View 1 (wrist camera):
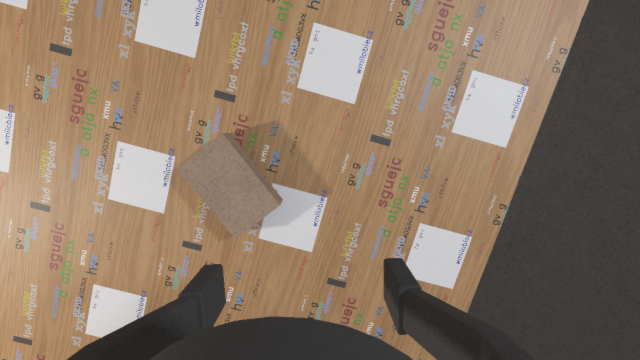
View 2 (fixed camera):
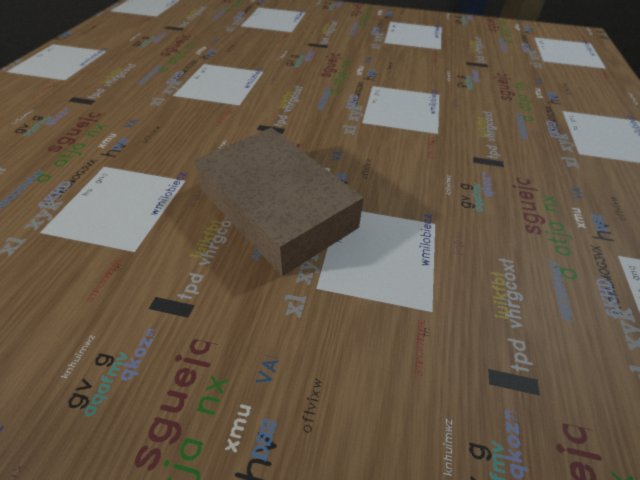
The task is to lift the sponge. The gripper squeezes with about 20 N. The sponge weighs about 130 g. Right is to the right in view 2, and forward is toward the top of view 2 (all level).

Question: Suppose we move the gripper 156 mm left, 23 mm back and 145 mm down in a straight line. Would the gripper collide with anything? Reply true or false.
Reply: false
